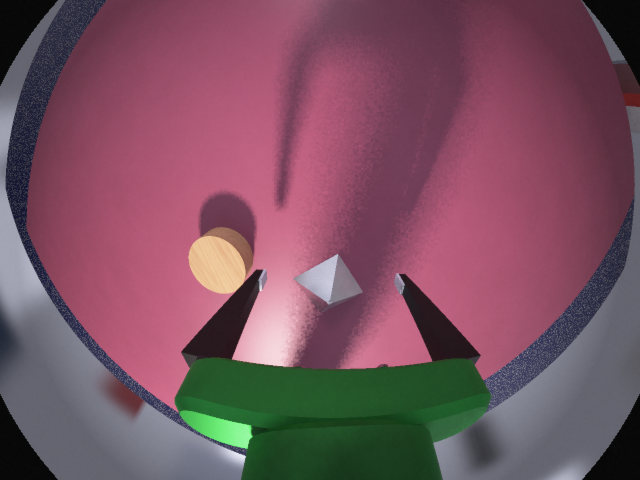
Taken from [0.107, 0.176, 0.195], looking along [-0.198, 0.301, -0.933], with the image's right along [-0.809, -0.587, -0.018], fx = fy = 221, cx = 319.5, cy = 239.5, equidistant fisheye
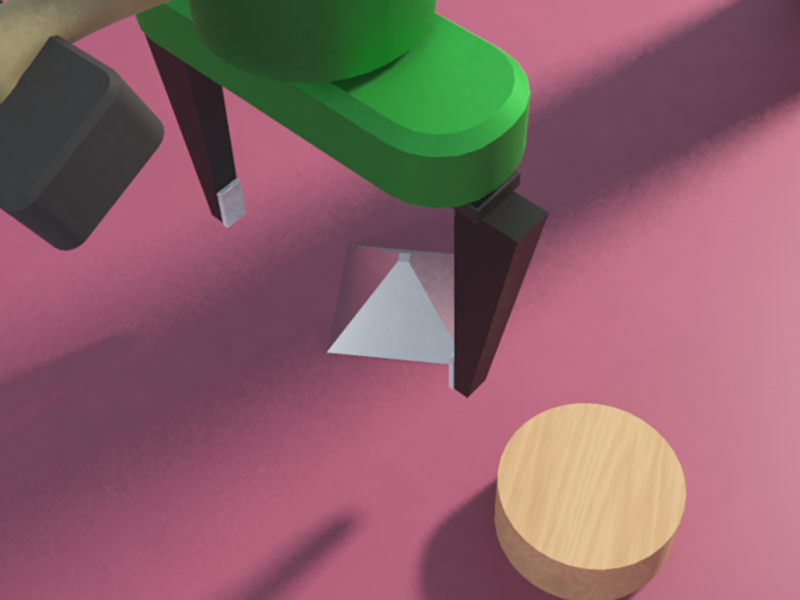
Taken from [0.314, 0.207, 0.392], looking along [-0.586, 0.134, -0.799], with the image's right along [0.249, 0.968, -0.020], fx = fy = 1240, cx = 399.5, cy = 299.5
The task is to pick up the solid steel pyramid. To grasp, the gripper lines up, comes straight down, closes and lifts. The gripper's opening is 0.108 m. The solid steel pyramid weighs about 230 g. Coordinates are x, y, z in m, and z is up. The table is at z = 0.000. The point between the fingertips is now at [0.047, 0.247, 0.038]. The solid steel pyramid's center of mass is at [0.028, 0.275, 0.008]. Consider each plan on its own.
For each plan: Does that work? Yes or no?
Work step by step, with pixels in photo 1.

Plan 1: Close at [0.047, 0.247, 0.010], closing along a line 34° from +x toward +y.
Open fingertips: [273, 259] and [386, 263]
Their height above the table: 0.010 m
Way in: clear.
Between the pads: nothing. They close 0.003 m short of it.
Answer: No

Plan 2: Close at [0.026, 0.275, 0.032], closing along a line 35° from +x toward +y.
Open fingertips: [273, 303] and [388, 304]
Their height above the table: 0.032 m
Way in: clear.
Between the pads: nothing. They close 0.003 m short of it.
Answer: No
